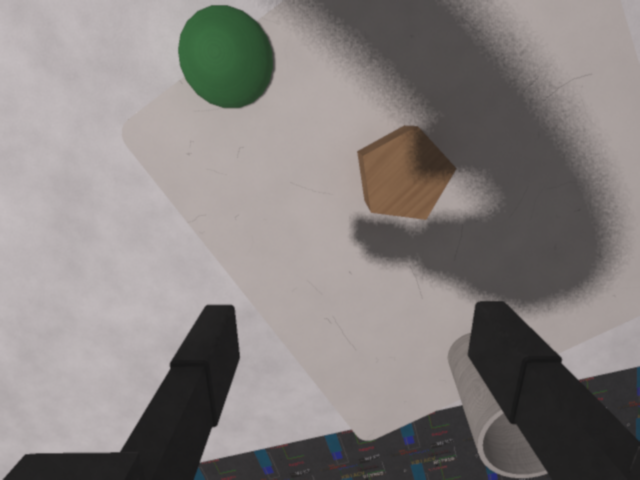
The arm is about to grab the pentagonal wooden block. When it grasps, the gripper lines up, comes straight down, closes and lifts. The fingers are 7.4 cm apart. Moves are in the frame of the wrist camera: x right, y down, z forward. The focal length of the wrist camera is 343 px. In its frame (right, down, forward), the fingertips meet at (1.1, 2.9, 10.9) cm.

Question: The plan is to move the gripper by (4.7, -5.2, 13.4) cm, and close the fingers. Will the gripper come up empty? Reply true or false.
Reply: false

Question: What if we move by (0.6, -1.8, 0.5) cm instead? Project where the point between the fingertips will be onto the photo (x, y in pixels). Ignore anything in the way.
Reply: (371, 271)

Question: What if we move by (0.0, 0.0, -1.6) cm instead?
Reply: (360, 347)

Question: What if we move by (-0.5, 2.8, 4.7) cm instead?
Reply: (331, 365)

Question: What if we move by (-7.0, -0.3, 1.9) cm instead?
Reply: (160, 310)

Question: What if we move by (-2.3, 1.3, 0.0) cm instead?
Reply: (282, 372)

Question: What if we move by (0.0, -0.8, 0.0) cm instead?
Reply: (354, 307)

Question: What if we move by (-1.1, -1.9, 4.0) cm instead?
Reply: (319, 262)

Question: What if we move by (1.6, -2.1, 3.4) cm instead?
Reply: (384, 258)
